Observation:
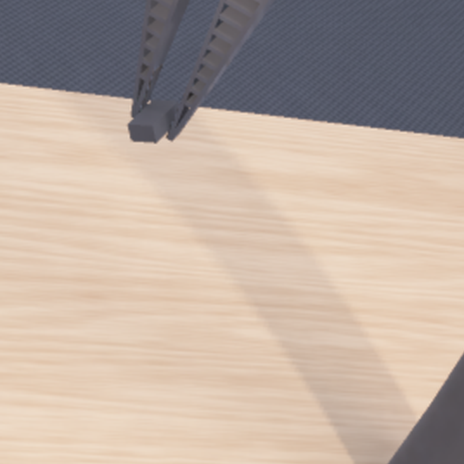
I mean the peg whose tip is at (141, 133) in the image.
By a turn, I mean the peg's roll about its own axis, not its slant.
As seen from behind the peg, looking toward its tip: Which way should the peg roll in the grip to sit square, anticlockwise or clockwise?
Anticlockwise
